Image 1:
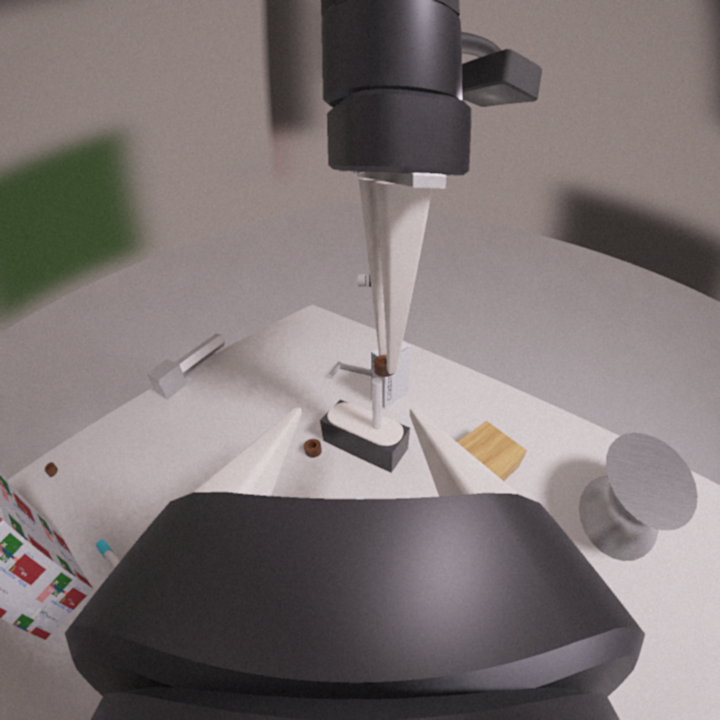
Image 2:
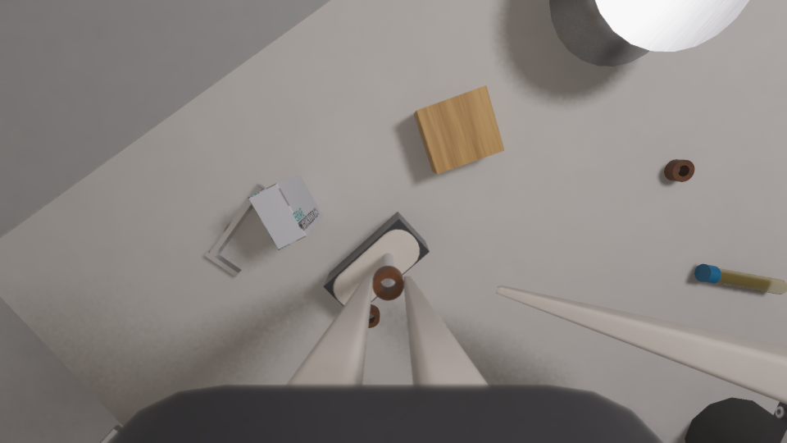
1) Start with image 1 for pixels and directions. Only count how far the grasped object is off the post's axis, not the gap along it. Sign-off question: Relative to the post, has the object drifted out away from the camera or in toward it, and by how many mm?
Out away from the camera, 2.0 mm
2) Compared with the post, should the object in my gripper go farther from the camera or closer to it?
It should go closer to the camera.
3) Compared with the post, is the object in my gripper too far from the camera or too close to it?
It's too far from the camera.
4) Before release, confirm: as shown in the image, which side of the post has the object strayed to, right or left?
Right
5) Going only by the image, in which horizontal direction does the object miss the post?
Rightward
